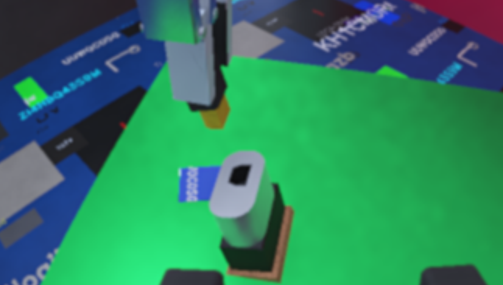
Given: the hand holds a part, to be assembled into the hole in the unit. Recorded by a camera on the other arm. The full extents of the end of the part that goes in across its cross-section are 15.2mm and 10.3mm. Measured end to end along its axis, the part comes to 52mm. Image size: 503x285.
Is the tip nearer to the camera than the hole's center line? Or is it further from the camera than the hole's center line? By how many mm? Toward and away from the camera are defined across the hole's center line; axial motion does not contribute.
nearer, 0.7 mm
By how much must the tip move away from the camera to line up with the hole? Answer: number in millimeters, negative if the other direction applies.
+0.7
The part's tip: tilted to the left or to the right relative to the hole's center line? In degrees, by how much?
right, 1.7 degrees
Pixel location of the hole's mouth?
[239, 174]
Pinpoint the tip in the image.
[217, 120]
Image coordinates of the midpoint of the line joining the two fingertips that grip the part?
[204, 77]
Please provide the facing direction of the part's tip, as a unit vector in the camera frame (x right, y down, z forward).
[0.21, 0.74, 0.64]
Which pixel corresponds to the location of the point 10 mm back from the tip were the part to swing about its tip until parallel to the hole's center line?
[212, 105]
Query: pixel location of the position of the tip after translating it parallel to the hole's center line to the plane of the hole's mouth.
[238, 176]
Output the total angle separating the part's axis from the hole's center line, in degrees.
2.9 degrees
